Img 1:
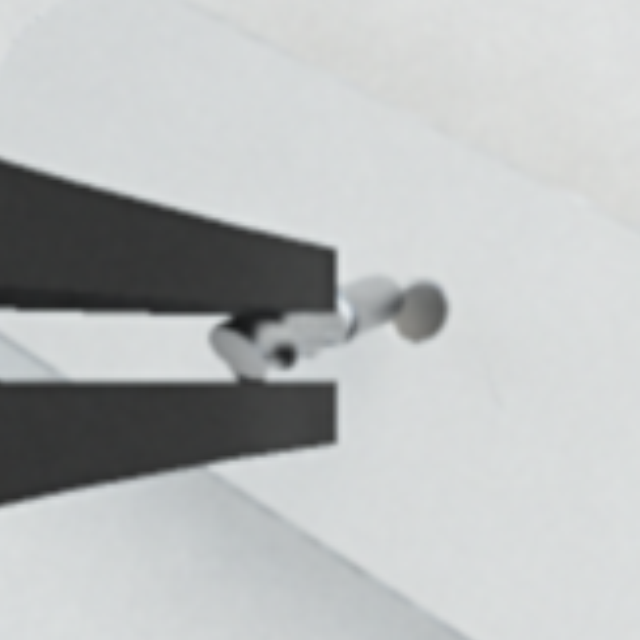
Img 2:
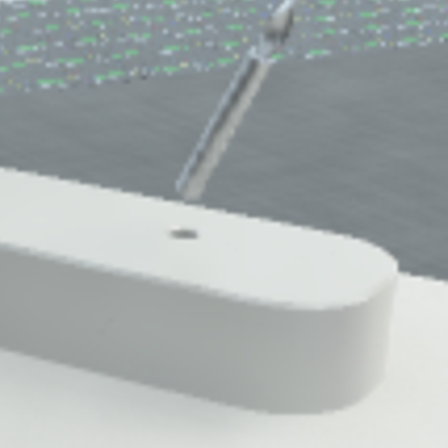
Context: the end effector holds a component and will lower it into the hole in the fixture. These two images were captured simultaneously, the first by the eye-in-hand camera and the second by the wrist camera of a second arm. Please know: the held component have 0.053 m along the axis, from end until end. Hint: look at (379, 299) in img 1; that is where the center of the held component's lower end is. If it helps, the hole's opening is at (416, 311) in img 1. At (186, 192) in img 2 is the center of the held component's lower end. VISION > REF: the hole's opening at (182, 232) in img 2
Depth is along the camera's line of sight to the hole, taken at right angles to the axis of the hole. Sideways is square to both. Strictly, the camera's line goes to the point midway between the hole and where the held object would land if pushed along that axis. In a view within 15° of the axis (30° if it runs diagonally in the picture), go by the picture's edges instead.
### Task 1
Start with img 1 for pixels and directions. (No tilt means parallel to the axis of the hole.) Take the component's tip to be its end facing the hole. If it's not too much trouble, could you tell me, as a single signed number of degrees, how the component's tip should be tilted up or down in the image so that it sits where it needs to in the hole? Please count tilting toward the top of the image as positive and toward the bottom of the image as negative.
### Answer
-5.4°
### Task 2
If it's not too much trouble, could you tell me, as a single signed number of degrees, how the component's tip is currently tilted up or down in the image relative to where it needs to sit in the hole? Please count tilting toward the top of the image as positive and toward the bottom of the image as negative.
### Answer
+5.4°
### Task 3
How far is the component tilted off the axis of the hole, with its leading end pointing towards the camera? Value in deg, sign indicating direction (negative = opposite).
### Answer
-25.6
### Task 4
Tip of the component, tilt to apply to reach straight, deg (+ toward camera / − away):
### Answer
25.6°
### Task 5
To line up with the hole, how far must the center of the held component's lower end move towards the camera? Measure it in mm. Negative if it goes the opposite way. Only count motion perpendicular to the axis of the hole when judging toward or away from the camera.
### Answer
-0.3
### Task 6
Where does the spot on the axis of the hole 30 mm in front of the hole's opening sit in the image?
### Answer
(188, 215)
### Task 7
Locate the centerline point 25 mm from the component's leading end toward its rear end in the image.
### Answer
(324, 320)
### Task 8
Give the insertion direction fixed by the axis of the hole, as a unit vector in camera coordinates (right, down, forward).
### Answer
[0.54, 0.17, 0.82]
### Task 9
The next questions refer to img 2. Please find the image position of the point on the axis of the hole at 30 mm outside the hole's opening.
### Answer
(195, 20)
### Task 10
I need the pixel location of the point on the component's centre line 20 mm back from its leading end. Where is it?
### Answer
(250, 76)
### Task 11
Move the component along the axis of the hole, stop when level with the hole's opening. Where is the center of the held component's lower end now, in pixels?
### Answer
(183, 233)
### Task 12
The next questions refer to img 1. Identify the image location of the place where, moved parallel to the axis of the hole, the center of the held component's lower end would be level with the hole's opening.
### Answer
(418, 315)
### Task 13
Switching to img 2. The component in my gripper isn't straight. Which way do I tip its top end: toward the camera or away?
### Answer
Away from the camera.
